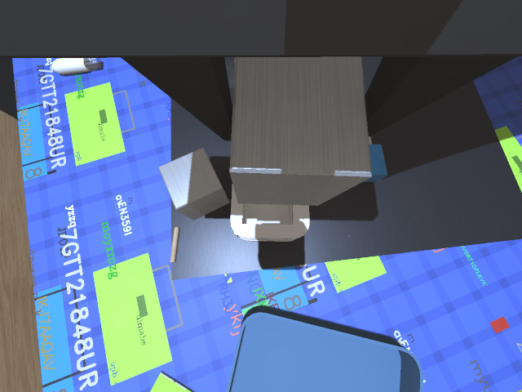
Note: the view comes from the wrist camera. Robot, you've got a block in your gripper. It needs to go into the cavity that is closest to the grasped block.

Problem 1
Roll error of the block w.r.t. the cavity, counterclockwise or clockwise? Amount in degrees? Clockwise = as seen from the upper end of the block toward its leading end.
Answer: 0 deg
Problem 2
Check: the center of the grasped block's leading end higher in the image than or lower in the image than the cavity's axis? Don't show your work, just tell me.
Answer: Lower
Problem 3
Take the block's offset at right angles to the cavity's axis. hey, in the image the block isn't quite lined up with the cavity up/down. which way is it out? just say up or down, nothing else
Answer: down
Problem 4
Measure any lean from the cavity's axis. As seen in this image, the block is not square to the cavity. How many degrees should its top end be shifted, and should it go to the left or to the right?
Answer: 2 degrees, to the left
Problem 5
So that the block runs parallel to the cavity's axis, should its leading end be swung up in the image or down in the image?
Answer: Down
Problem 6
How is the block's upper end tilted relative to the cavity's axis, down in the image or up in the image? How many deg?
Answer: Down, 4 deg
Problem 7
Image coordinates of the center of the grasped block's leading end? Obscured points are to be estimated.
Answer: [278, 166]
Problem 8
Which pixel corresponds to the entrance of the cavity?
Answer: [267, 199]
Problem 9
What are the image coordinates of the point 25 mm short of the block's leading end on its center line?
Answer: [285, 147]
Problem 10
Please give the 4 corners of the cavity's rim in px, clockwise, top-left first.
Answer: [244, 175], [292, 176], [293, 224], [242, 223]
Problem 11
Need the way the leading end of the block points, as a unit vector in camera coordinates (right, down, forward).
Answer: [-0.05, 0.20, 0.98]
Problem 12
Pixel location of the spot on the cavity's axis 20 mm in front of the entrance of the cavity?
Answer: [269, 193]
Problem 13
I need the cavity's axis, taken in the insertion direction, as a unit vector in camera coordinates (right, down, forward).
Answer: [-0.02, 0.27, 0.96]
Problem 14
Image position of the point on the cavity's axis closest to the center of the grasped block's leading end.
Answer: [274, 161]
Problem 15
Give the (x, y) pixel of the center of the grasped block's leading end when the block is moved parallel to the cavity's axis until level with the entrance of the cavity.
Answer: [269, 202]
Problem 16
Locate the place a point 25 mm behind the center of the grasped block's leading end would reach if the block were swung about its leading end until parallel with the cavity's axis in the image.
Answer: [283, 144]
